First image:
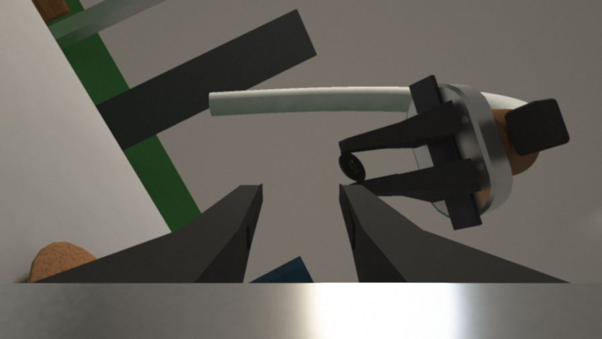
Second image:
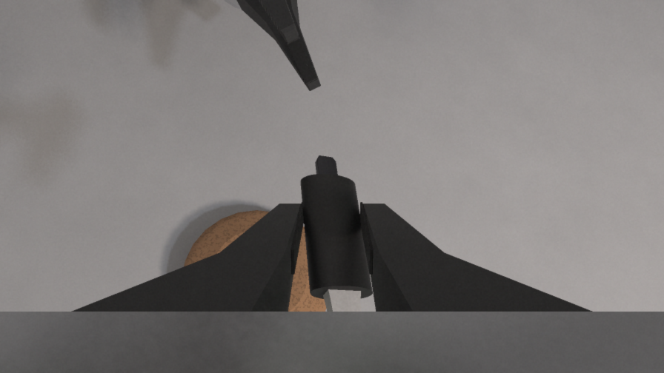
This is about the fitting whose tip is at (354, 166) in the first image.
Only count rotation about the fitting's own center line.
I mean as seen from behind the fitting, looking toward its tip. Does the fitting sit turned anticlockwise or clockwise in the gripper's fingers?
Clockwise
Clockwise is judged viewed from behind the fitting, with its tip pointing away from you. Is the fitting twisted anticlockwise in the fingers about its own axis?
No
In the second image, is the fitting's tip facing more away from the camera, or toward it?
Away
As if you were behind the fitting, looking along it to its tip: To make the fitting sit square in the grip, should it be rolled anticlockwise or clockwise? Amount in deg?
Anticlockwise, 21 deg
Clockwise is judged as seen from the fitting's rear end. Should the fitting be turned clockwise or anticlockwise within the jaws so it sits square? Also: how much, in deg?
Anticlockwise, 21 deg
